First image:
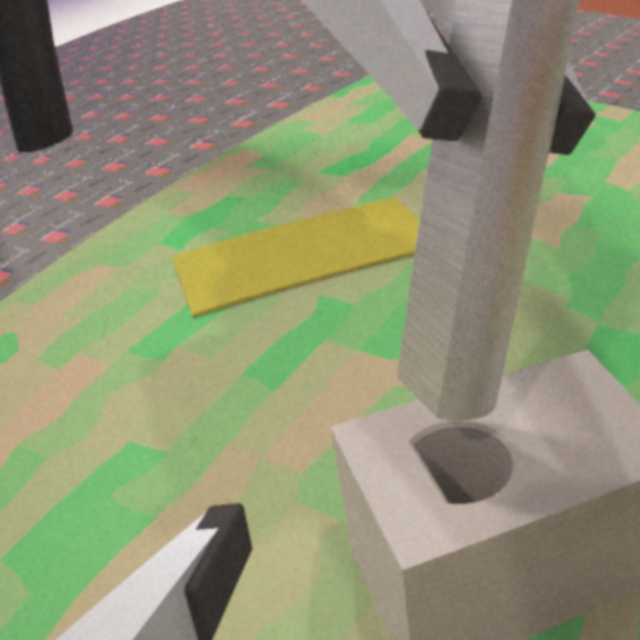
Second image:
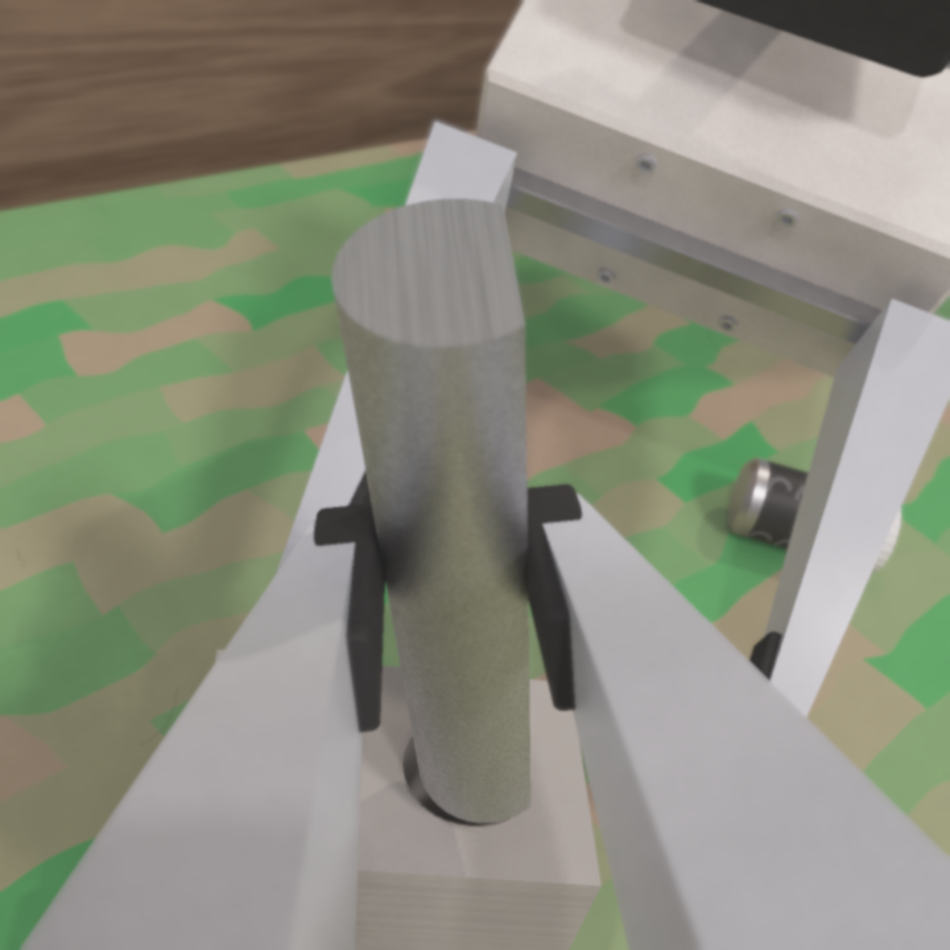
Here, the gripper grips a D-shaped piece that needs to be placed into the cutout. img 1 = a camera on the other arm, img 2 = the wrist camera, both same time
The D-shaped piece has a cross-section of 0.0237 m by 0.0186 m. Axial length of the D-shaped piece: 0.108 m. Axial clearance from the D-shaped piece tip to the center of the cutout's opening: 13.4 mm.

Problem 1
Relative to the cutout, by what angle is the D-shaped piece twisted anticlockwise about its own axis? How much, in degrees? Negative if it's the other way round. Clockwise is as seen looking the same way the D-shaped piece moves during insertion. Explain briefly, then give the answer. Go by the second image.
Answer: Across its tip, its midline runs from (432, 763) to (538, 752)
Matched to the cutout, that would run from (432, 761) to (538, 755)
So it's rolled about 3° anticlockwise
Answer: 3

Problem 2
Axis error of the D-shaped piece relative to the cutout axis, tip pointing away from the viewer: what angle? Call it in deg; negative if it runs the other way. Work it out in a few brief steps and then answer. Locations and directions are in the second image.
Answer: Tip at (485, 758)
50 mm back along its center line: (473, 594)
If it were straight, that would be at (557, 553)
The difference has a component of 54.8 px toward the viewer
At about 4.69 px/mm, that's 54.8 / 4.69 = 11.7 mm
Its top leans asin(11.7 / 50) = 14° that way, so its tip points away from the viewer
Answer: 14

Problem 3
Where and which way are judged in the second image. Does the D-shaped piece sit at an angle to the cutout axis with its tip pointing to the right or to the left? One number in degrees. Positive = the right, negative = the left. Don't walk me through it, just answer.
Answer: 11

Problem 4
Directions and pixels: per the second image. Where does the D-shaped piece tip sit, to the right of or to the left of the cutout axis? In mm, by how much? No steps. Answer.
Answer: right, 2.7 mm

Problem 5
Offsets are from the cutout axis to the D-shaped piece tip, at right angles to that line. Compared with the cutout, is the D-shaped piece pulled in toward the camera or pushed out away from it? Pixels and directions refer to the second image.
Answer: Pulled in

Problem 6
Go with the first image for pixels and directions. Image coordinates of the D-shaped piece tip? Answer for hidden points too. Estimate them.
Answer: (443, 394)

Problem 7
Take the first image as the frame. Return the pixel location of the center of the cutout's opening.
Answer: (459, 460)

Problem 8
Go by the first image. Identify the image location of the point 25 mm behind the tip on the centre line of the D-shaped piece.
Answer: (462, 285)

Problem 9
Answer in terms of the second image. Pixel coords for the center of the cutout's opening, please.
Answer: (467, 765)

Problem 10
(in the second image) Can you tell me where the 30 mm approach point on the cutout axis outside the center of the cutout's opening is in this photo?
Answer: (502, 660)

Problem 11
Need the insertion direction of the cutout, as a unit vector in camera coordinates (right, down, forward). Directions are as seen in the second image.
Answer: [-0.20, 0.76, 0.62]

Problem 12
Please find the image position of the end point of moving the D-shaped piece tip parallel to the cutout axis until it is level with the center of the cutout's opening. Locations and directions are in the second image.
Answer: (470, 802)

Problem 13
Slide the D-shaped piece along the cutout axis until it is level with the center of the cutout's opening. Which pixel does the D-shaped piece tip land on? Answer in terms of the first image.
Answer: (443, 438)
